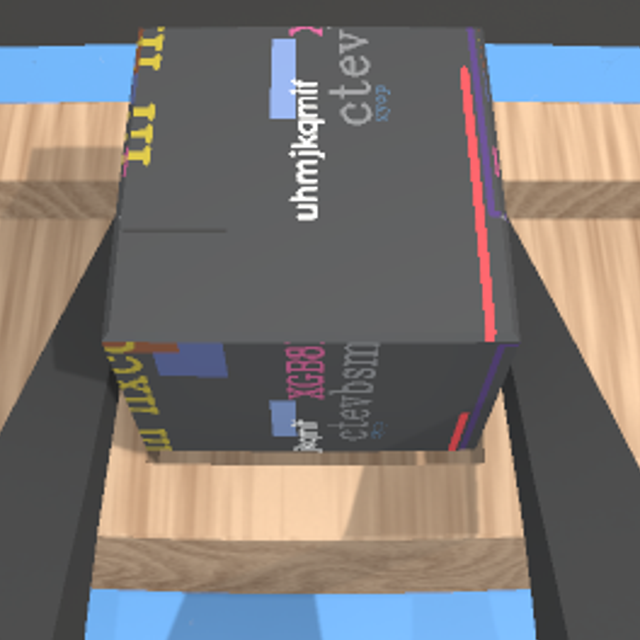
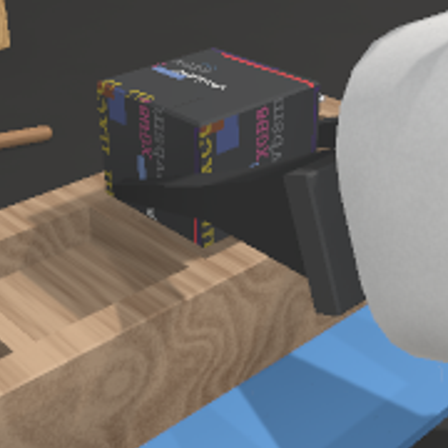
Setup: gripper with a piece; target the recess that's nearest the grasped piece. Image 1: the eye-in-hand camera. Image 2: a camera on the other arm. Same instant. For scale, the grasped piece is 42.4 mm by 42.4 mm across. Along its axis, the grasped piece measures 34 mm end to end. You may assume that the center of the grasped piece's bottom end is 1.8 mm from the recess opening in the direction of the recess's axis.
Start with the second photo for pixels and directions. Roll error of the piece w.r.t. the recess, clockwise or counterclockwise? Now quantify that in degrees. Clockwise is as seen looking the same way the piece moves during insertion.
0.0°
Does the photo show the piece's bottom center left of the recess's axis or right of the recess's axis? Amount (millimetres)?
Left, 0.4 mm
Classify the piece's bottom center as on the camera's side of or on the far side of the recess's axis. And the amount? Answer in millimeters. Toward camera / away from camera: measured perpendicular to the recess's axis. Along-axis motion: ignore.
Camera's side, 0.5 mm
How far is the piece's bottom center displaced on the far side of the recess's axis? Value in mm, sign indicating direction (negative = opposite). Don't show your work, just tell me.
-0.5
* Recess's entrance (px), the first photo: [315, 313]
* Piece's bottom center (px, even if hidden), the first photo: [311, 308]
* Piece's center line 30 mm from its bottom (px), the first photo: [311, 187]
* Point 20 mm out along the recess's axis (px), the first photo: [316, 240]
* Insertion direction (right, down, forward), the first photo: [0.01, 0.53, 0.85]
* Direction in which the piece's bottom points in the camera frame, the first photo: [0.01, 0.54, 0.84]
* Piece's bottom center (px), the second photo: [210, 196]
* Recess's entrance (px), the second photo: [211, 201]
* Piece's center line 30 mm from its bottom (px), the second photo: [208, 96]
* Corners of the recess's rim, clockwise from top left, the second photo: [103, 199], [217, 155], [321, 202], [205, 259]
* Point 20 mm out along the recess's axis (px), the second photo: [210, 137]
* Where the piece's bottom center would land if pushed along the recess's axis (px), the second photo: [210, 202]
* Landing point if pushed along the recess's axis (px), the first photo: [311, 313]
